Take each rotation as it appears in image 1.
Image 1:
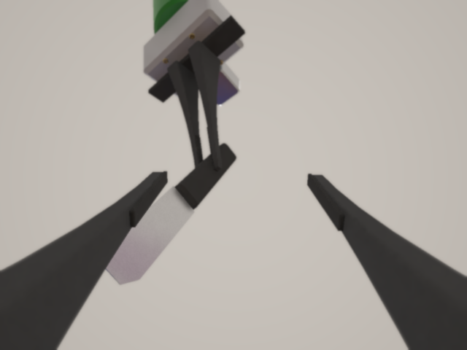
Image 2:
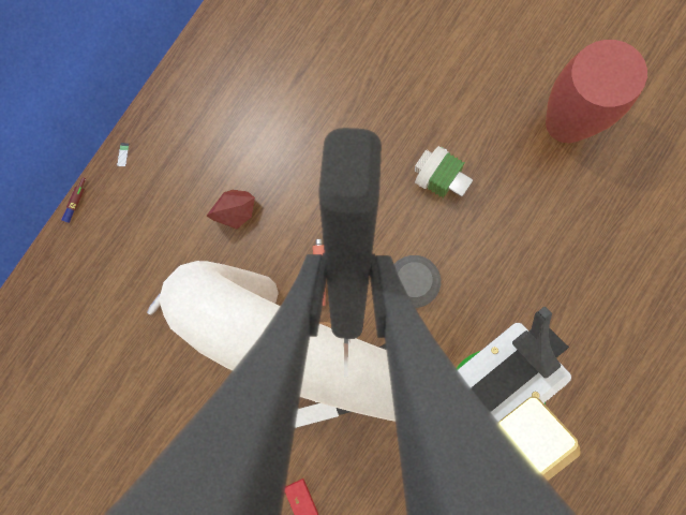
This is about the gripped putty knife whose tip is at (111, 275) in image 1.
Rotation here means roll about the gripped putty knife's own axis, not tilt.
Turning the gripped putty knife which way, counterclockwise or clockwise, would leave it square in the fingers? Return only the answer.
Clockwise
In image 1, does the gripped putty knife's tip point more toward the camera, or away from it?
Toward
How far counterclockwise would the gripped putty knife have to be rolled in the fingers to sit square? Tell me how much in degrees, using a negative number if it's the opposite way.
-3
